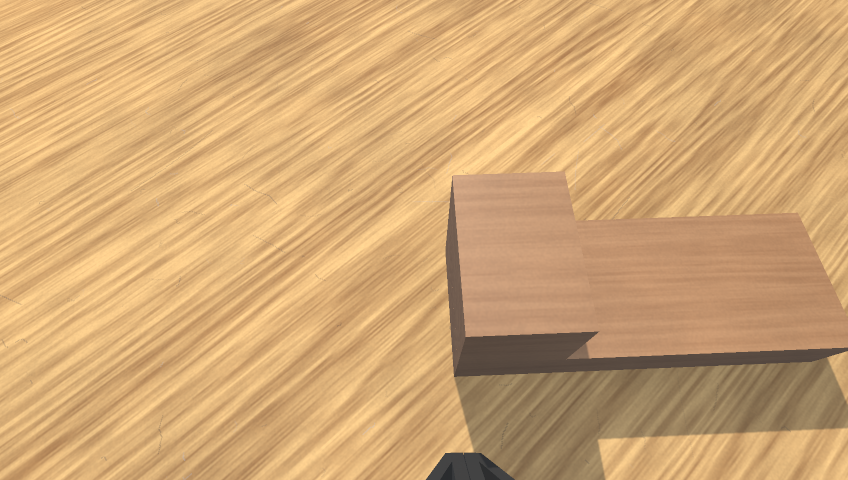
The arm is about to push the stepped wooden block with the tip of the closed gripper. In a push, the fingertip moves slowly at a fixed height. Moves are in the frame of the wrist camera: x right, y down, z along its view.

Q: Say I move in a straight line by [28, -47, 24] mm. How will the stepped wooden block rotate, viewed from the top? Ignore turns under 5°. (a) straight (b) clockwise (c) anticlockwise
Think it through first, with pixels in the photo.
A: The push goes from [463, 466] to [548, 275].
In the photo, it goes mostly up.
The center of mass is at [599, 287]. Projected to the push's height, it's at [592, 294].
The push's line passes left of the center of mass.
Pushing up, left of the center of mass, turns it clockwise.
Answer: b
